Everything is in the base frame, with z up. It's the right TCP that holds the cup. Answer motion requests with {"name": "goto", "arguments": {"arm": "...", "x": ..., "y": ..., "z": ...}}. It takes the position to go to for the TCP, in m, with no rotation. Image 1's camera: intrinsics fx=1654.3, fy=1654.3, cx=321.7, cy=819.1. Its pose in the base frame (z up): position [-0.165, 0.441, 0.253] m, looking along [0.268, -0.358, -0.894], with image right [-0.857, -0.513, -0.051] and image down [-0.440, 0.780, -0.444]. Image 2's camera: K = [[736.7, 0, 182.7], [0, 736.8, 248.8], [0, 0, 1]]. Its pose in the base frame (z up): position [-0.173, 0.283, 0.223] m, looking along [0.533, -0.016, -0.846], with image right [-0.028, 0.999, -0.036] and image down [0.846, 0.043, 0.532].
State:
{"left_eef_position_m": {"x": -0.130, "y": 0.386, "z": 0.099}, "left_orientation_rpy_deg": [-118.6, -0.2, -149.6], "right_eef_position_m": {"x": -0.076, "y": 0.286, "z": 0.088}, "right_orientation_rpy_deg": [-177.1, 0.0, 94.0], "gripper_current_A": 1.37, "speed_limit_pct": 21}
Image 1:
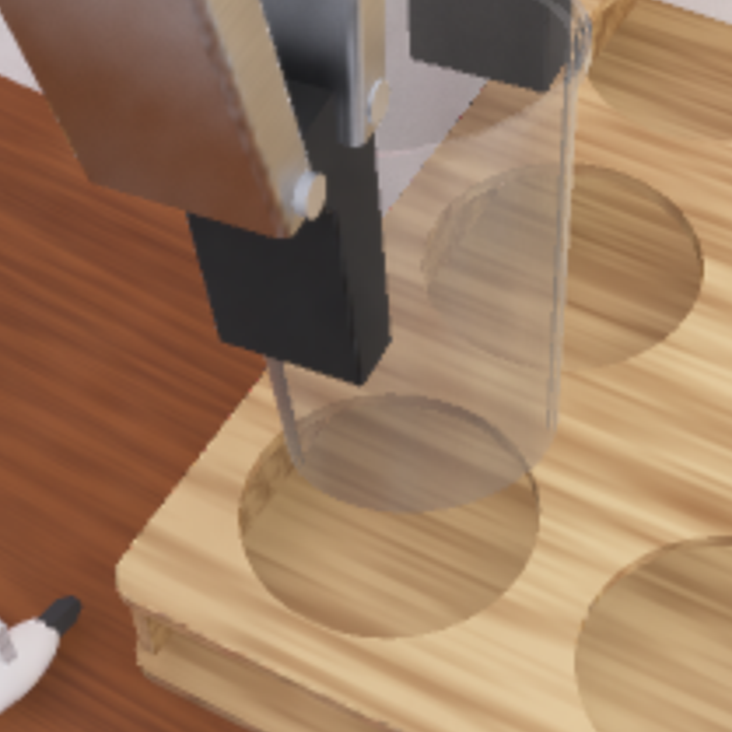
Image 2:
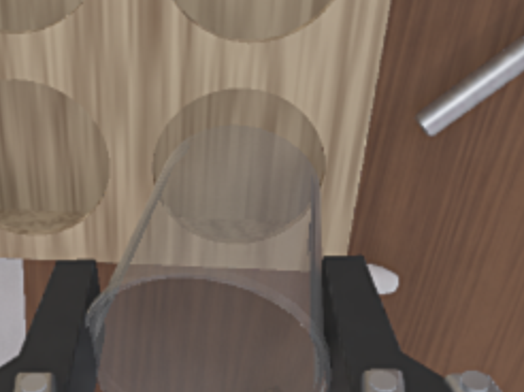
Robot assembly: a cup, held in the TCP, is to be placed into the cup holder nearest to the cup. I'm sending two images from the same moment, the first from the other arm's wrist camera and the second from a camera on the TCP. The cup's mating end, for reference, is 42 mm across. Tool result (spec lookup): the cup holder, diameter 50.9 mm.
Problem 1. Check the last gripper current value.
1.37 A
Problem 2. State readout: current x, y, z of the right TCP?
{"x": -0.076, "y": 0.286, "z": 0.088}
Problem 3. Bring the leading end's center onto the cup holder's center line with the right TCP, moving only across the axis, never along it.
{"name": "goto", "arguments": {"arm": "right", "x": -0.070, "y": 0.287, "z": 0.088}}
